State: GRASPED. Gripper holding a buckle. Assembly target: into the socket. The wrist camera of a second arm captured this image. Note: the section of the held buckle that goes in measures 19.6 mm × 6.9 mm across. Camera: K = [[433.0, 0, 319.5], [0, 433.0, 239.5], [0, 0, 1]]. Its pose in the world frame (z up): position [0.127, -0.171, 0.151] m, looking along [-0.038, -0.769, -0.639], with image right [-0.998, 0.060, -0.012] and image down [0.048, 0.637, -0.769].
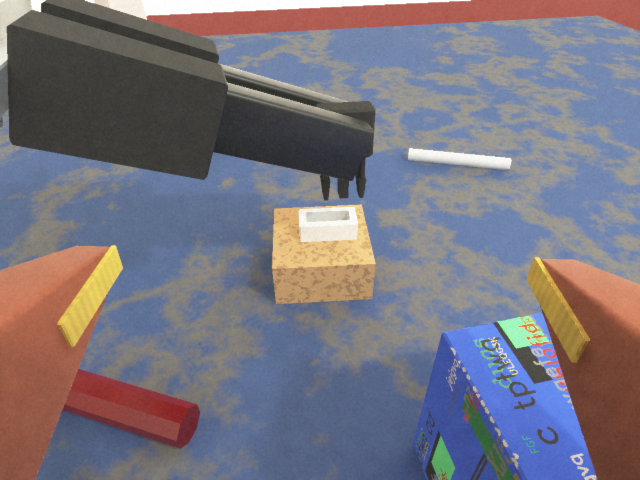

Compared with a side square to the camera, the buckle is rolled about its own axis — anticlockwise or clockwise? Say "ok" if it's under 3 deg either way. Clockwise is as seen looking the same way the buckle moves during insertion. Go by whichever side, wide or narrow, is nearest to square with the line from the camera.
anticlockwise
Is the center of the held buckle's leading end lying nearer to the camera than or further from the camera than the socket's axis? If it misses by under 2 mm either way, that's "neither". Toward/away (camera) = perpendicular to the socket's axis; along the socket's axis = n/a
neither
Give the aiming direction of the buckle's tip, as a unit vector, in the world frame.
[0.00, 0.04, -1.00]
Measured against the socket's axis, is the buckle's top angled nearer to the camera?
no
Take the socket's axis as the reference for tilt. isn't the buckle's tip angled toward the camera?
yes
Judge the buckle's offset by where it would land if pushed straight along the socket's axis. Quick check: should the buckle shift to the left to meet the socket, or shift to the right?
It should shift to the left.
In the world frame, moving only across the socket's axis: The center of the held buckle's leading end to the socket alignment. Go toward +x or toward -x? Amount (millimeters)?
+x, 7 mm
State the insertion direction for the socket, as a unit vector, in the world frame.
[0.00, 0.00, -1.00]
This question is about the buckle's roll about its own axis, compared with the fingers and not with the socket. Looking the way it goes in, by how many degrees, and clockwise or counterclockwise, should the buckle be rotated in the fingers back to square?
It should be rotated 8° counterclockwise back to square.
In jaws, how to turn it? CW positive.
-8°
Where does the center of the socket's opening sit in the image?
(327, 216)
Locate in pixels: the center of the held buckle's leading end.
(342, 195)
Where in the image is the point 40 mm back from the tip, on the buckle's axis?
(344, 107)
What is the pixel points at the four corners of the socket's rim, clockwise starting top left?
(305, 212), (348, 210), (350, 220), (305, 222)
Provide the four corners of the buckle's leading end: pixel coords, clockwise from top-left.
(322, 192), (360, 189), (363, 197), (324, 200)
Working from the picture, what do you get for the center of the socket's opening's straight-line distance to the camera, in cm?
20.1 cm
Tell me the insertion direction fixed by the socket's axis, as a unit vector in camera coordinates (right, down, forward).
[0.01, 0.77, 0.64]
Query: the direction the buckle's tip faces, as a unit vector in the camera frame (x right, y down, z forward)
[0.01, 0.80, 0.61]
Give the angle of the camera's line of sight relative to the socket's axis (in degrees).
53 deg
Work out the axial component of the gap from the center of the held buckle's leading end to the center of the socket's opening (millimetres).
11 mm
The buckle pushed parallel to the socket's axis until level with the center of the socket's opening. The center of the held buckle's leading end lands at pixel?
(342, 215)
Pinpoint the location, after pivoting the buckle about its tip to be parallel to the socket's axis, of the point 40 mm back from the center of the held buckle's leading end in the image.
(344, 108)
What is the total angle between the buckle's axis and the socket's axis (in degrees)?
2 deg
